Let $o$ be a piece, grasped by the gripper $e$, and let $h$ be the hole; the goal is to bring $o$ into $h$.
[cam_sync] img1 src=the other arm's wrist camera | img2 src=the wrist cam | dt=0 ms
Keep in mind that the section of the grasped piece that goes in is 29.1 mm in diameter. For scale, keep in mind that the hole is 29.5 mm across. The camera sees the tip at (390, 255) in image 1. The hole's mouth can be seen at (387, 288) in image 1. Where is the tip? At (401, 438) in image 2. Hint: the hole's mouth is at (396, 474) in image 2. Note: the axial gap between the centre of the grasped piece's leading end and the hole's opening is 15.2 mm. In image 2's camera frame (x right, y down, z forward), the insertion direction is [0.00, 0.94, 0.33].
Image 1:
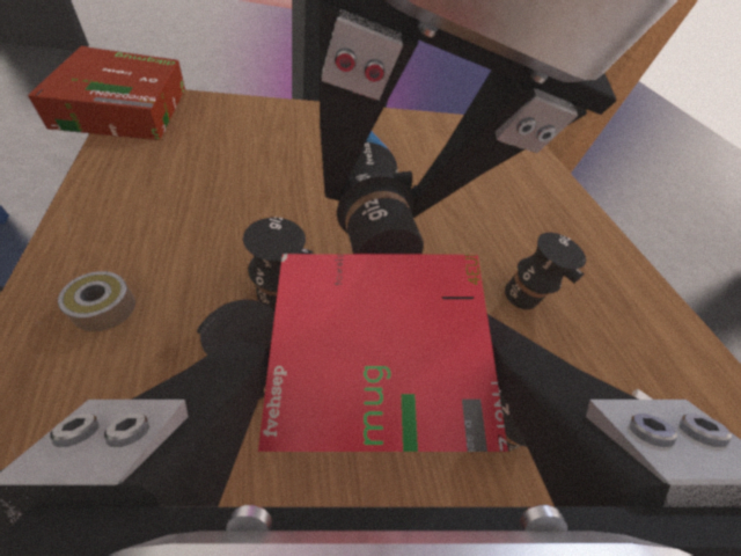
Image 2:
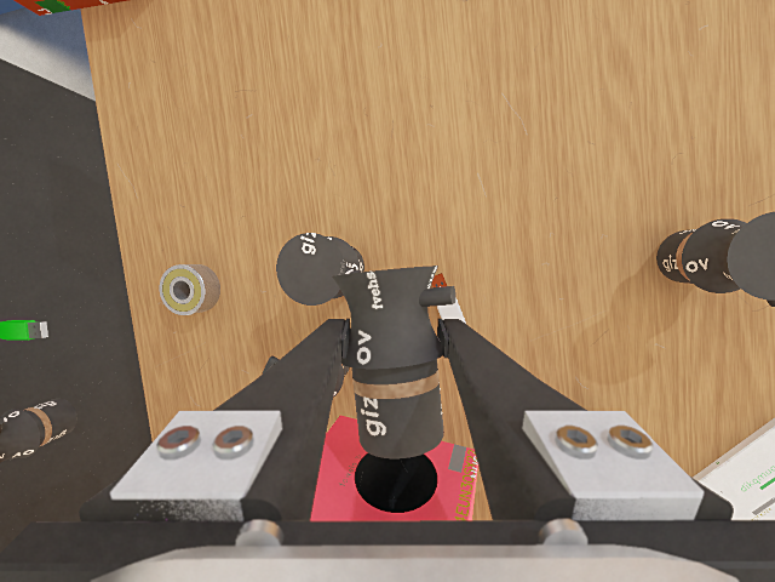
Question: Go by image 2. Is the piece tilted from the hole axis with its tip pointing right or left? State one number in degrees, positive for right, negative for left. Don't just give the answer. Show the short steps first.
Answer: Tip at (401, 438)
50 mm back along its center line: (387, 293)
If it were straight, that would be at (404, 301)
The difference has a component of 18.1 px left
At about 3.14 px/mm, that's 18.1 / 3.14 = 5.8 mm
Its back end leans asin(5.8 / 50) = 7° that way, so its tip points right
=> +7
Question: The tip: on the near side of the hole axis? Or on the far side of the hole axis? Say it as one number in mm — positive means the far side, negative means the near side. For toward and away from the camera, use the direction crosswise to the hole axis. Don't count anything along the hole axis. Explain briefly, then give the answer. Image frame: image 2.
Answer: Image 2: tip at (401, 438), hole at (396, 474)
Image 1: tip at (390, 255), hole at (387, 288)
Let g be the gap along the axis, d the offset away from image 2's camera, and s the offset to the right in image 2
s ≈ 1.8 mm
In image 2 it looks 11.2 mm out along the axis: 0.69 g + 0.73 d - 0.01 s = 11.2
In image 1 it looks 13.3 mm out along the axis: 0.92 g - 0.37 d - 0.14 s = 13.3
Solving: g = 15.2 mm, d = 1.0 mm
=> +1.0
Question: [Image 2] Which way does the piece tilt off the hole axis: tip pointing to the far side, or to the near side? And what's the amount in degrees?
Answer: 17° to the near side
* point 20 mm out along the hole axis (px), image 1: (386, 243)
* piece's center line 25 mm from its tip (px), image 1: (377, 216)
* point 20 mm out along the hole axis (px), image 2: (396, 428)
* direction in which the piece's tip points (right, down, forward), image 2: [0.10, 0.99, 0.02]
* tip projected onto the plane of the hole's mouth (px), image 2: (401, 472)
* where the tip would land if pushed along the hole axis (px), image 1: (391, 290)
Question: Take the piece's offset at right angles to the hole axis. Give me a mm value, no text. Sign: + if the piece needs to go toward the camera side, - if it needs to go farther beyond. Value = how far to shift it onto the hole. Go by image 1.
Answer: 1.6
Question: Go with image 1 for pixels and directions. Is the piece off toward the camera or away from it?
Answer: away
